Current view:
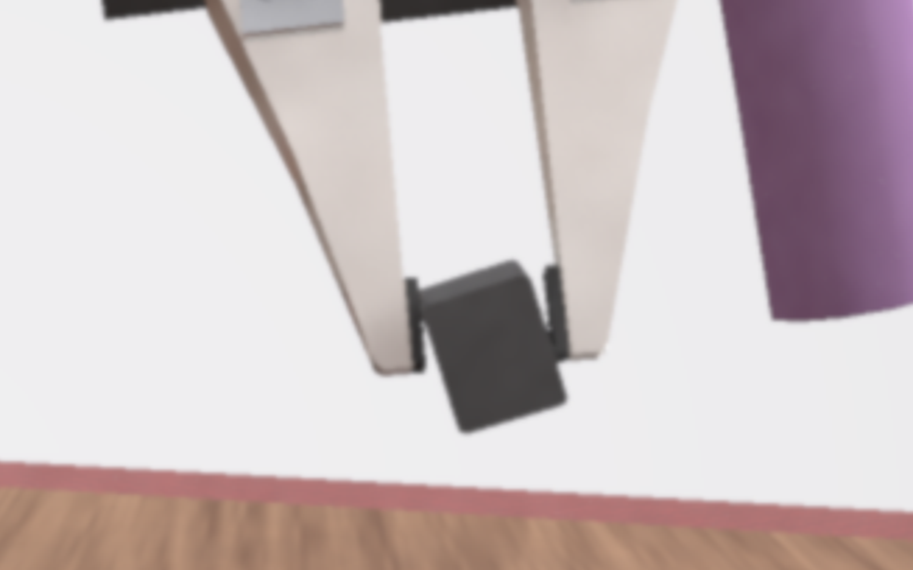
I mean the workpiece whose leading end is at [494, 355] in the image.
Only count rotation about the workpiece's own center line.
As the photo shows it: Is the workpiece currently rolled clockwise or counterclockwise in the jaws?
Counterclockwise

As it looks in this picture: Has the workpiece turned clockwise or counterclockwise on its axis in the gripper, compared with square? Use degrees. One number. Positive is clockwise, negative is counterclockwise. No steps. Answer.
-13.9

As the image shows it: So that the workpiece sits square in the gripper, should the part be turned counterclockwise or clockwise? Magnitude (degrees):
13.9° clockwise

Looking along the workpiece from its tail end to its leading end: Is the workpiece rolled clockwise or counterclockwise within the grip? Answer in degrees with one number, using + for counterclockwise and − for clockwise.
-13.9
